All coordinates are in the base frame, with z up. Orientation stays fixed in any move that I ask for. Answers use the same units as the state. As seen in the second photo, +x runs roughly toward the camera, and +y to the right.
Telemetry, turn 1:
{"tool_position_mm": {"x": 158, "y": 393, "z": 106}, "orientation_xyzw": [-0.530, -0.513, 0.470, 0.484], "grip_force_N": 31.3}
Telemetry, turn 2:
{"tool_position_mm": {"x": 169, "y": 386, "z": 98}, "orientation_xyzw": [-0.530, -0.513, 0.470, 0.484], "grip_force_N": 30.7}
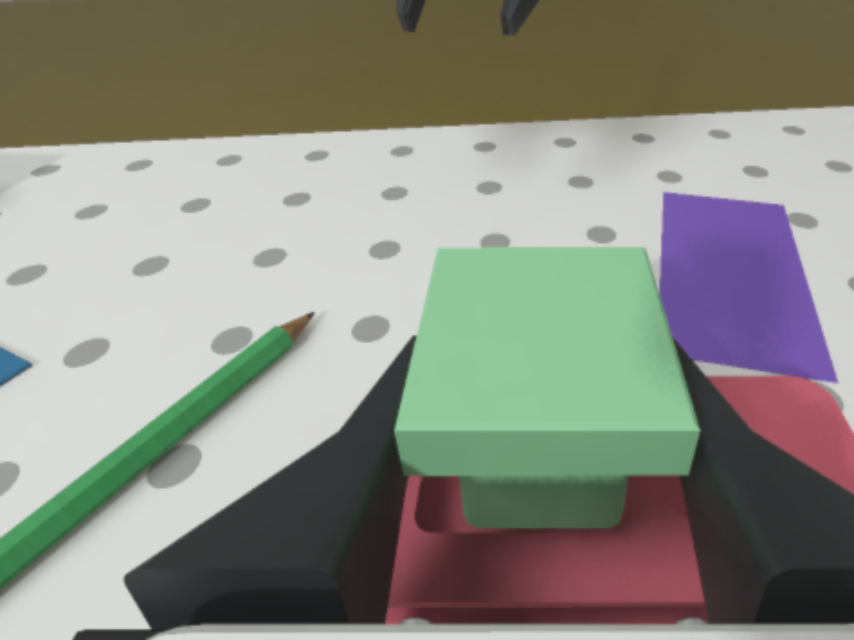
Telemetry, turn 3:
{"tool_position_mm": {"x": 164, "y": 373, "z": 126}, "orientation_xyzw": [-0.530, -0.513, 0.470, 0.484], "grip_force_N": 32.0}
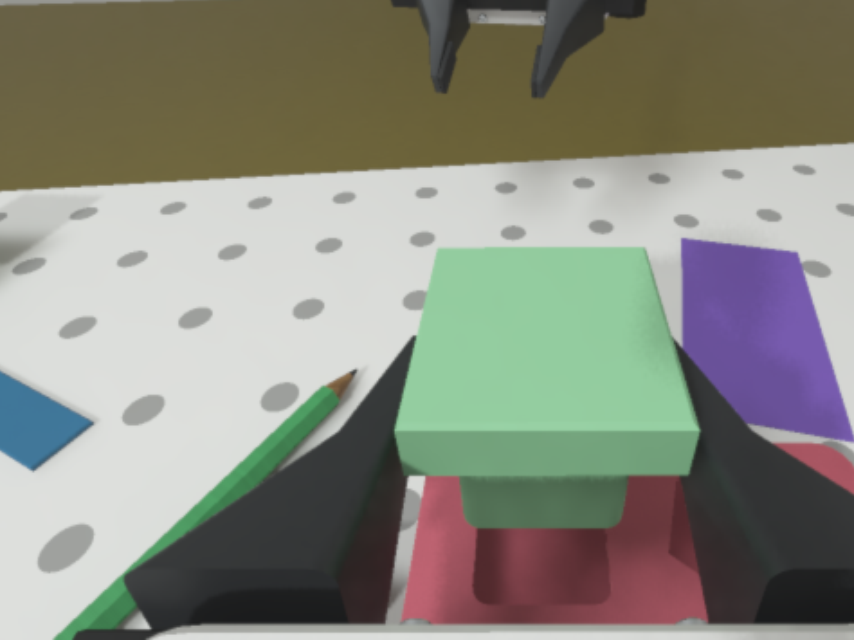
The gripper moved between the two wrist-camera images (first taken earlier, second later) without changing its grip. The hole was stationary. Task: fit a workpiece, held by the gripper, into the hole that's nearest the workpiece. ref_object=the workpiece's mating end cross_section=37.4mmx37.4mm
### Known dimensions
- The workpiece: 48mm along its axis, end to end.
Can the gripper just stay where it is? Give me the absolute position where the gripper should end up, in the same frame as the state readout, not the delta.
{"x": 164, "y": 373, "z": 126}
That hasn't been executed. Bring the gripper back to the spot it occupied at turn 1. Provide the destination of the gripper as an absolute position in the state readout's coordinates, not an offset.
{"x": 158, "y": 393, "z": 106}
